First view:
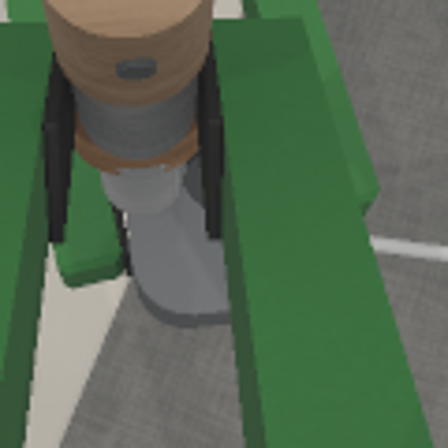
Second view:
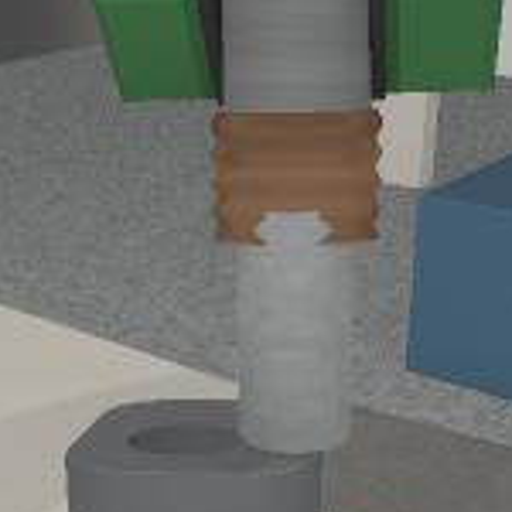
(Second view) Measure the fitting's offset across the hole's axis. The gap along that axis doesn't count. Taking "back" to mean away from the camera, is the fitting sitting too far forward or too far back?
too far forward
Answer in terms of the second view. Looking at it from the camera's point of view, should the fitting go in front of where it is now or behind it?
behind
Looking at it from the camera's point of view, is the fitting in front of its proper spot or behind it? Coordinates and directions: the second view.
front
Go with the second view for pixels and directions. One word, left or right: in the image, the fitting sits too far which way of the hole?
right
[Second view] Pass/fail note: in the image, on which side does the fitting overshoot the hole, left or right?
Right
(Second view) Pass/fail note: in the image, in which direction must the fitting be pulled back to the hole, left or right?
Left
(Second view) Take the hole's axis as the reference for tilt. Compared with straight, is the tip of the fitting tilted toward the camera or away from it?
The tip is tilted 4° away from the camera.
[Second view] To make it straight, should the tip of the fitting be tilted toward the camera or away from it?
The tip should be tilted 4° toward the camera.
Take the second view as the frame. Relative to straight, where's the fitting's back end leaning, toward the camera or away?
It's leaning toward the camera.
